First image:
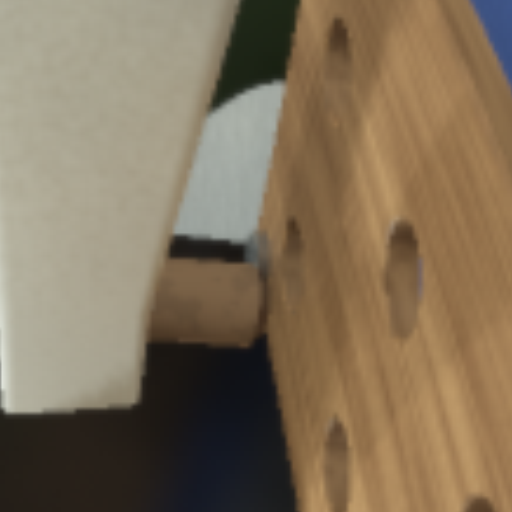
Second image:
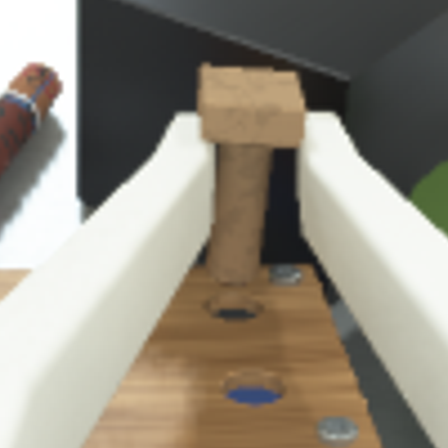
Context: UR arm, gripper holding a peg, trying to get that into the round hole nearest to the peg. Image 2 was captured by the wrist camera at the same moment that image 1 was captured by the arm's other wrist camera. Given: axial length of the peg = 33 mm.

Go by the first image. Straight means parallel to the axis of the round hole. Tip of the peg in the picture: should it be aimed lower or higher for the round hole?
higher
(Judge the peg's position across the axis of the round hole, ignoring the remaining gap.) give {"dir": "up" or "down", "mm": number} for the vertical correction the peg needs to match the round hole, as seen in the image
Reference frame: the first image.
{"dir": "up", "mm": 4}
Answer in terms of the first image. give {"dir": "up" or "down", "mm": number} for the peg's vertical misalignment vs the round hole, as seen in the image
{"dir": "down", "mm": 4}
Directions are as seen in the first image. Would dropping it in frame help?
No
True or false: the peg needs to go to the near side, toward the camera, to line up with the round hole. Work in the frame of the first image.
True
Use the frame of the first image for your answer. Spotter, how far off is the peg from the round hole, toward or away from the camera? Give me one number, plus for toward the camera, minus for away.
-5 mm
